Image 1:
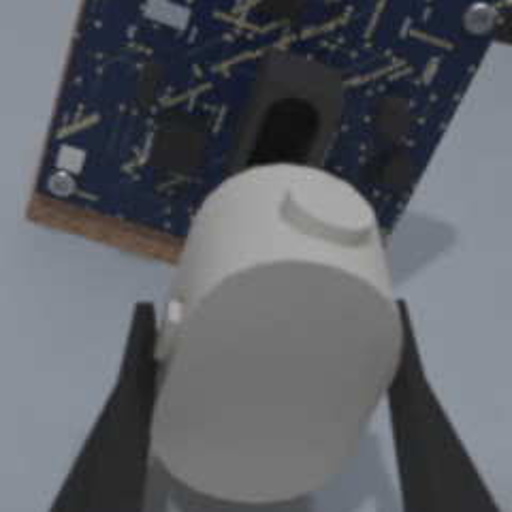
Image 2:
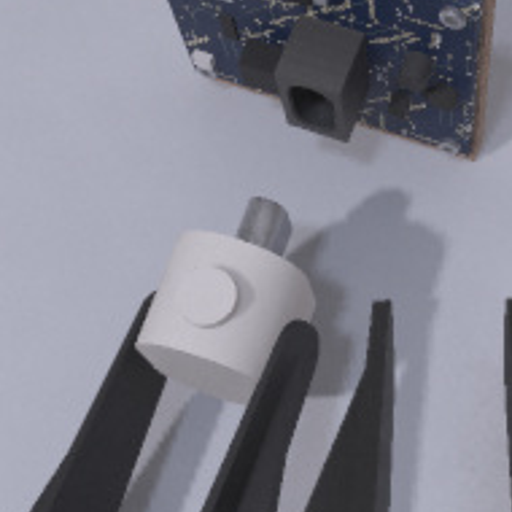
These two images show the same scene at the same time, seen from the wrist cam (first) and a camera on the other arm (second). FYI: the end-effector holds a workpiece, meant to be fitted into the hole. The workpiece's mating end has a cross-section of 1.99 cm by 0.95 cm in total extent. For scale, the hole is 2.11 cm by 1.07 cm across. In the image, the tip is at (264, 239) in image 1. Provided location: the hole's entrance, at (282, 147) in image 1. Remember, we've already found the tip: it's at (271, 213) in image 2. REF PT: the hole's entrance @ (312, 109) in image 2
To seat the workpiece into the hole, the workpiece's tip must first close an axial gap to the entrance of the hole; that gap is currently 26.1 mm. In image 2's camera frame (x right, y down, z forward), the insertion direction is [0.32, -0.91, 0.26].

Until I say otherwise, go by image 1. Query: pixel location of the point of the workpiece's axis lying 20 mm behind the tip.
(268, 302)
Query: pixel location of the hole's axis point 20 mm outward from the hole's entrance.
(284, 195)
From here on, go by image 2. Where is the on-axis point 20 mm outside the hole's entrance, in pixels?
(282, 182)
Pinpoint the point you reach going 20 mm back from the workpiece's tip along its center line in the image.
(243, 288)
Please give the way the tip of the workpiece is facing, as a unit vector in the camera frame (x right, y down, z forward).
[0.30, -0.92, 0.27]
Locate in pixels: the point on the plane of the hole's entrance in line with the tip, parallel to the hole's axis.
(310, 120)
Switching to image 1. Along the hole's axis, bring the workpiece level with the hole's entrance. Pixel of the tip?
(264, 173)
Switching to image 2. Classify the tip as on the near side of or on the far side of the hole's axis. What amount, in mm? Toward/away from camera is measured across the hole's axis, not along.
7 mm to the far side
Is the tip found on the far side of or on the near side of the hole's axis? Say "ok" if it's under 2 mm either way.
far side
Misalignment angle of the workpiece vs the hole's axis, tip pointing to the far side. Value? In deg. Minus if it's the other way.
+0.4
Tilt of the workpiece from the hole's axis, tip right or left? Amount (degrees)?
1.5° left
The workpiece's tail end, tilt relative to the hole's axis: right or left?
right
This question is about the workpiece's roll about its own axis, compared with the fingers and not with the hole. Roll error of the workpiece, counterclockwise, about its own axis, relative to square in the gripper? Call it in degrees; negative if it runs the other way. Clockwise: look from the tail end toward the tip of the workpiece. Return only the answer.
-20.1
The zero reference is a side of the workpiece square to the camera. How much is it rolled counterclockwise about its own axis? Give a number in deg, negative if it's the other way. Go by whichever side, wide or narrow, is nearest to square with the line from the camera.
+15.4
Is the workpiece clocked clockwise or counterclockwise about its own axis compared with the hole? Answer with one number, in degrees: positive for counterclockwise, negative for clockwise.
+1.0
